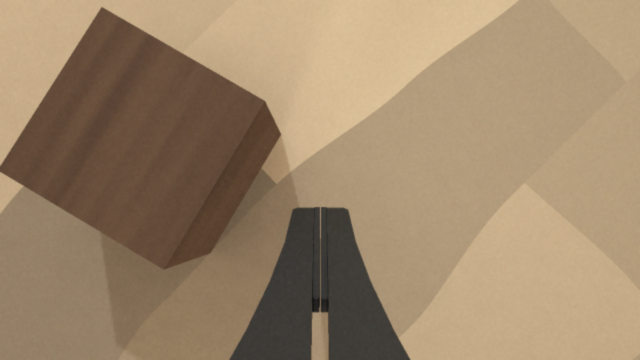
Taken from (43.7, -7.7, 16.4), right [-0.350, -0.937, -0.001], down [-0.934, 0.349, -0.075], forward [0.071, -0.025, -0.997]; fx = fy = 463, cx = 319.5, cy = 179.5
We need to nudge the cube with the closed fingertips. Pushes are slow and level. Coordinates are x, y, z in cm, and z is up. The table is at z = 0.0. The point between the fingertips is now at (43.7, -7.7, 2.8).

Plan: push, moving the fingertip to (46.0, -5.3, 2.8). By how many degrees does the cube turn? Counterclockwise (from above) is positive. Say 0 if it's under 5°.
0
